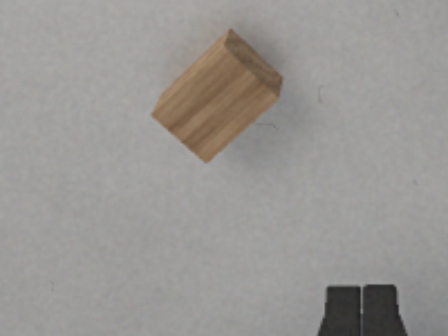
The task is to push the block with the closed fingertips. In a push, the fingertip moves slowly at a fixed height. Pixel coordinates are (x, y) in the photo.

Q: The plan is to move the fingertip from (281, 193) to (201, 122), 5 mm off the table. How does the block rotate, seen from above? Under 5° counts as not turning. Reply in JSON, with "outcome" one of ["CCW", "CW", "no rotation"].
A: {"outcome": "CW"}
